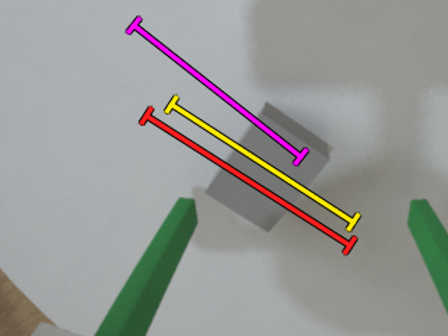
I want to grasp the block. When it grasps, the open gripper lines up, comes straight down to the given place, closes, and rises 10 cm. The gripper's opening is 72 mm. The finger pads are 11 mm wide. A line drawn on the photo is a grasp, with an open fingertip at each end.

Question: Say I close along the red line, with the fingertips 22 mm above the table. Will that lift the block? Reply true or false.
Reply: false
